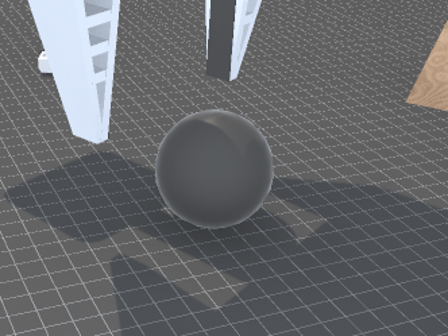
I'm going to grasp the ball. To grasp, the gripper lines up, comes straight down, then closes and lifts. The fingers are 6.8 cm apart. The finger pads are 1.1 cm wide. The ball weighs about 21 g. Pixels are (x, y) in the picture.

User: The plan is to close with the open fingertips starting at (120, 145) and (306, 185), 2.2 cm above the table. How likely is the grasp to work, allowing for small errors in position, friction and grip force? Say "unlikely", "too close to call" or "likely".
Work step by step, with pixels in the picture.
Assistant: Way in: clear.
The fingers overlap it by 1.9 cm from their tips.
Width at the pads: 4.0 cm
Once gripped, the pads press on it about 10° from head-on.
Weight: about 21 g
Center of mass: (214, 169), 0.0 cm horizontally from the middle of where it's gripped
The pads can hold that.
Answer: likely
